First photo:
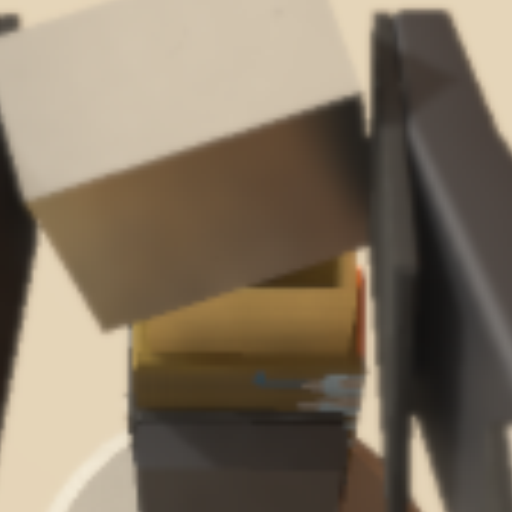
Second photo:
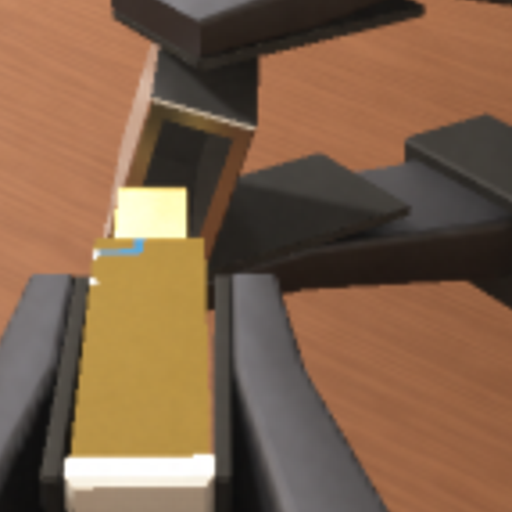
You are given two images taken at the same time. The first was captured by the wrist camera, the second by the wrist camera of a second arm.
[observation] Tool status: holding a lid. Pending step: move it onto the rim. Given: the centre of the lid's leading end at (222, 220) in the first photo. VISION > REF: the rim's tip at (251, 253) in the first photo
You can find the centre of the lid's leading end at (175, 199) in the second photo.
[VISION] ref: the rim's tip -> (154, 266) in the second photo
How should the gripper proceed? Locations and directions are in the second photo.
Swing the lid's back end 3.3 degrees left and 7.2 degrees away from the camera, pivoting on its leading end. Twist it 17.0 degrees clockwise, as seen from its back end. Move the lid 2.2 mm left and 2.6 mm away from the camera. Then slide it straight on.
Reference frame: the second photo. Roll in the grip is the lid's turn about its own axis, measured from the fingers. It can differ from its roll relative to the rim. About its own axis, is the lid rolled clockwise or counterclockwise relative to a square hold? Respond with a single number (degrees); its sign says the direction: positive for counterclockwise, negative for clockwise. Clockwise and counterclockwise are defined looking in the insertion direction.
17.1
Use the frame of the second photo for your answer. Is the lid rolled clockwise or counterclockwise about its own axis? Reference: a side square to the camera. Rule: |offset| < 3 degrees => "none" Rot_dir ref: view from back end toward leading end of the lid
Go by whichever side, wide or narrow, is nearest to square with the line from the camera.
counterclockwise
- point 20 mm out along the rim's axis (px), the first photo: (255, 150)
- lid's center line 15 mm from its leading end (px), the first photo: (197, 147)
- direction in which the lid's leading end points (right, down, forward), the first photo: [0.10, 0.41, 0.91]
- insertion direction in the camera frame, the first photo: [-0.02, 0.46, 0.89]
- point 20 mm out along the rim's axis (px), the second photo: (157, 189)
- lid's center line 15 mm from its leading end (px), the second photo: (183, 134)
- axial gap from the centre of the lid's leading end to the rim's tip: 11.9 mm
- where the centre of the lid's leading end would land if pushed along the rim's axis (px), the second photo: (174, 245)
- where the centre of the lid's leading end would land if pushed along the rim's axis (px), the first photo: (222, 277)
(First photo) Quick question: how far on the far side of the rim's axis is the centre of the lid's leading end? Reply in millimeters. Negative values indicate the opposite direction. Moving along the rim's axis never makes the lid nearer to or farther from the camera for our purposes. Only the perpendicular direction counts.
-2.3
